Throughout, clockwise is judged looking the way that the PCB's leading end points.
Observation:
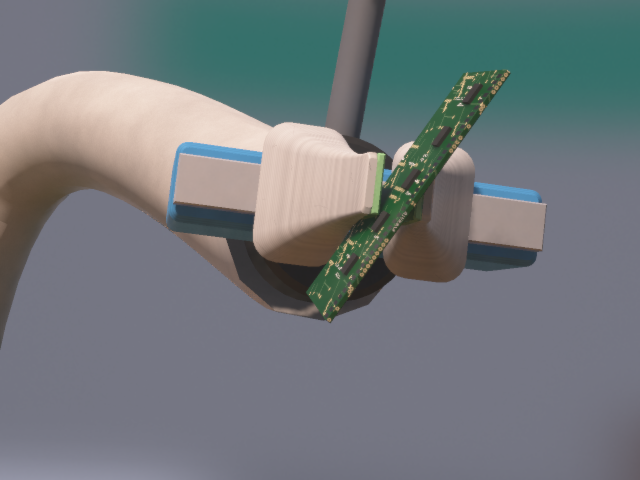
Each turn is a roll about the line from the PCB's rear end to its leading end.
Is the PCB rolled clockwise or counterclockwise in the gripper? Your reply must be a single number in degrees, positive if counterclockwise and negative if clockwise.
27.7
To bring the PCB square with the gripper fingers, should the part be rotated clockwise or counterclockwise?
clockwise
